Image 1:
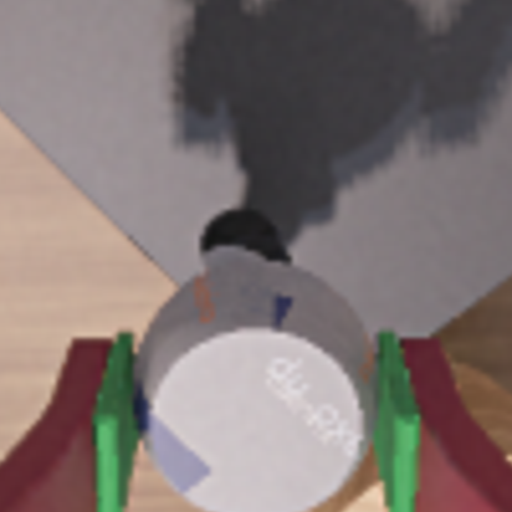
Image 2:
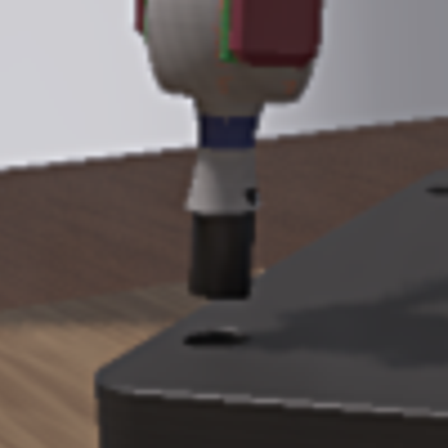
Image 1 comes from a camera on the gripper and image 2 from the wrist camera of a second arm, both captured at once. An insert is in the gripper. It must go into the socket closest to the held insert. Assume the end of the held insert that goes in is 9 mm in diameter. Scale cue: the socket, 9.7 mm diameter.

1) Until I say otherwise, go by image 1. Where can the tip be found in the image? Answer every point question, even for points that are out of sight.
[256, 268]
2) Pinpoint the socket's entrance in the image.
[240, 244]
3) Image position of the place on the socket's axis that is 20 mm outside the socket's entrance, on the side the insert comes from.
[239, 316]
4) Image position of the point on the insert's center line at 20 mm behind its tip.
[256, 324]
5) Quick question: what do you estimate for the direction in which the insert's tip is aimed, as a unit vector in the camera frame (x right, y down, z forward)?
[0.00, -0.41, 0.91]
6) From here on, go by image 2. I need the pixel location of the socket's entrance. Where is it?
[217, 338]
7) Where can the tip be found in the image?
[219, 294]
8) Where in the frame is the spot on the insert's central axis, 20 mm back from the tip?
[226, 155]
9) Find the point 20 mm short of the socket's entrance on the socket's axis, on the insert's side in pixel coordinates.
[208, 202]
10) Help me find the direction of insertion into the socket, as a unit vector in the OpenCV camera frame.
[0.01, 0.94, 0.34]
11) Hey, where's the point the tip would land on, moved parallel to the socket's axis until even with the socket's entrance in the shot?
[222, 341]
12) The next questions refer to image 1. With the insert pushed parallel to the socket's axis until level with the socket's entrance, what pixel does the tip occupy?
[255, 245]
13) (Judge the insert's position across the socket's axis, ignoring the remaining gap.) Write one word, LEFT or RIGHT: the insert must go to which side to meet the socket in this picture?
LEFT
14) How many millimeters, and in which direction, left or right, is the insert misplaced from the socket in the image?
2.0 mm, right
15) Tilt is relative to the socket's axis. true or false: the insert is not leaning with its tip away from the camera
false
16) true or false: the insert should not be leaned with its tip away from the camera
true
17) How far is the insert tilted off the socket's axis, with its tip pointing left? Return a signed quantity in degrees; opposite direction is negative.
0
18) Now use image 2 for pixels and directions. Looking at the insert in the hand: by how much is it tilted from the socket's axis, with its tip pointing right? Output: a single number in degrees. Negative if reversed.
-6
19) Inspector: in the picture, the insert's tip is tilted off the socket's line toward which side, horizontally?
Left
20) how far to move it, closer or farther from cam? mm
farther, 1.8 mm
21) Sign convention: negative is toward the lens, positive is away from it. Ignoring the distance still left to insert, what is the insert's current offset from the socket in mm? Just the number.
-1.8
